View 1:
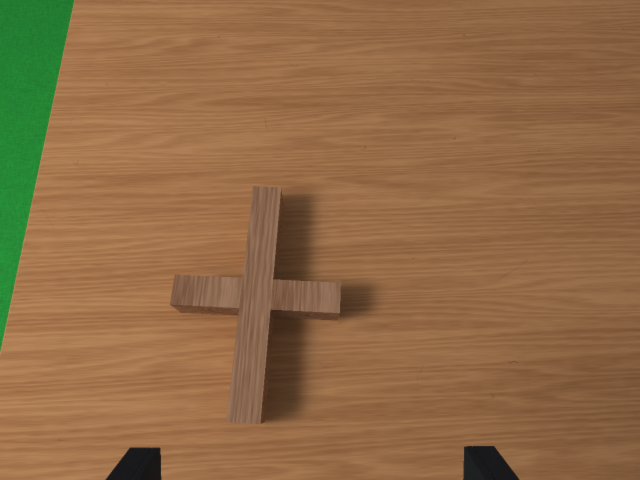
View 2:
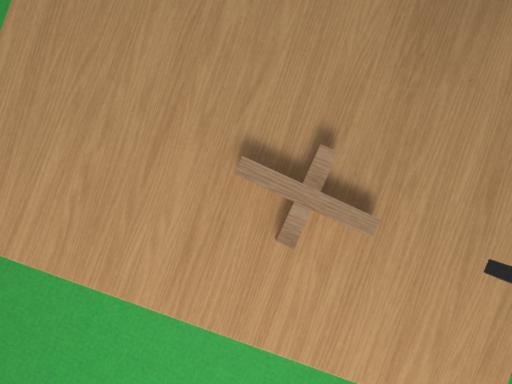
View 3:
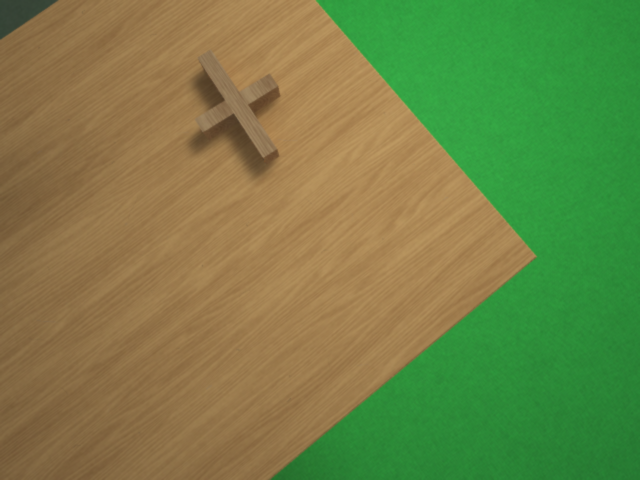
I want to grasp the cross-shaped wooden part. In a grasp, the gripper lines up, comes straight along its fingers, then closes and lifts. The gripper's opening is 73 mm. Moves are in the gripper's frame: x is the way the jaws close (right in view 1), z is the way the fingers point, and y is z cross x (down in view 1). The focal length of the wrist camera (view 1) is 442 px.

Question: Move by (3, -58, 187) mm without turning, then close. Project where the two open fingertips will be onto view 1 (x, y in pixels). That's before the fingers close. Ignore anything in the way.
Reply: (262, 218) and (374, 219)

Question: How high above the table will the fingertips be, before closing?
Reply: 18 mm

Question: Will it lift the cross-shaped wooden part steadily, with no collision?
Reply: No

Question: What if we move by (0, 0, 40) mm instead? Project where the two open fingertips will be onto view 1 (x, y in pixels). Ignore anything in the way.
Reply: (203, 406) and (422, 405)

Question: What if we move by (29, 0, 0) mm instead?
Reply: (280, 479) and (578, 477)

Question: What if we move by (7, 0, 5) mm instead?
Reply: (194, 467) and (481, 466)

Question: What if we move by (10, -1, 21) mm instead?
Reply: (221, 431) and (472, 430)
